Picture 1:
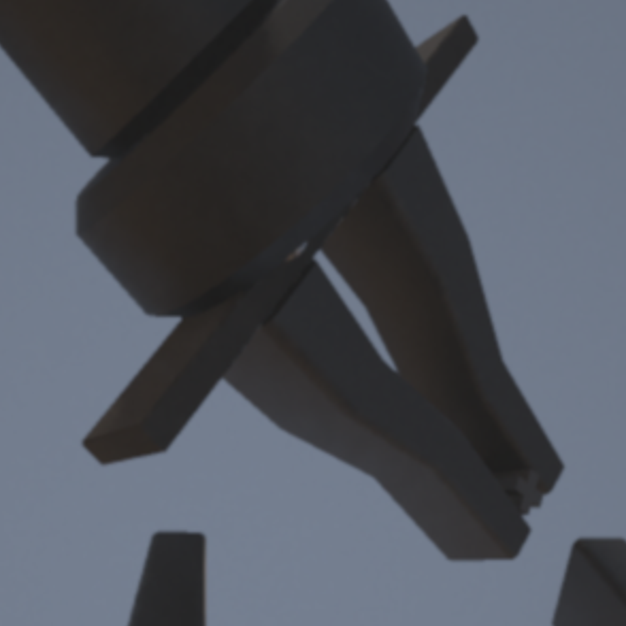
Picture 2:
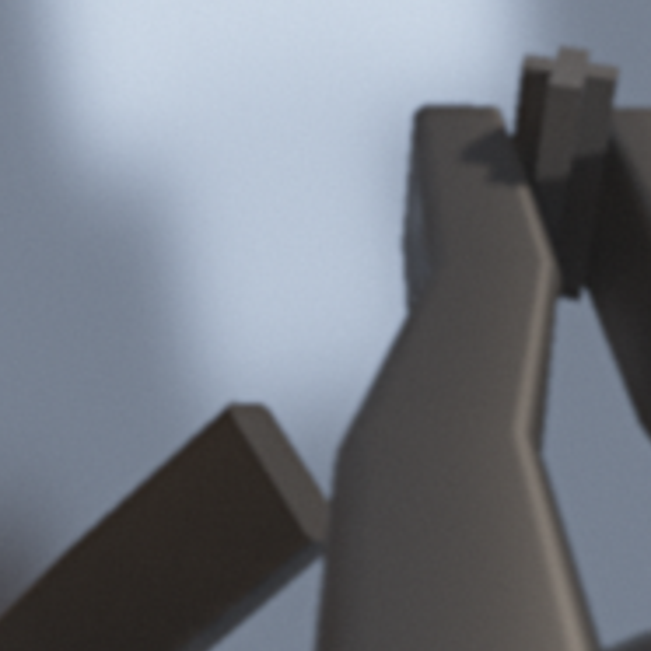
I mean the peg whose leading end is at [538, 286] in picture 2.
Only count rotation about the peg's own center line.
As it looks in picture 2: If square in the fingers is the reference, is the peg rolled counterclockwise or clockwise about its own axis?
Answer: clockwise
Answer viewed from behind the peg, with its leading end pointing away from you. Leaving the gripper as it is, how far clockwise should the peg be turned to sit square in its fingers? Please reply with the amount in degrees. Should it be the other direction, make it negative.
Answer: -17
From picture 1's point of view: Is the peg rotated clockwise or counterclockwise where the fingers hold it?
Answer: counterclockwise
